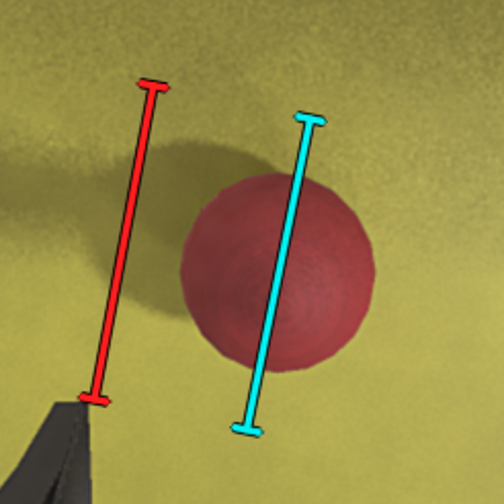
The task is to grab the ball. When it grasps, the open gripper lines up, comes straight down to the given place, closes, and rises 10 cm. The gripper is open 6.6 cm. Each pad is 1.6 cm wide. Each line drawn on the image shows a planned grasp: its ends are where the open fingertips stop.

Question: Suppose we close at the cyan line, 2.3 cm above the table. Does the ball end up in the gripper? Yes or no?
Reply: Yes
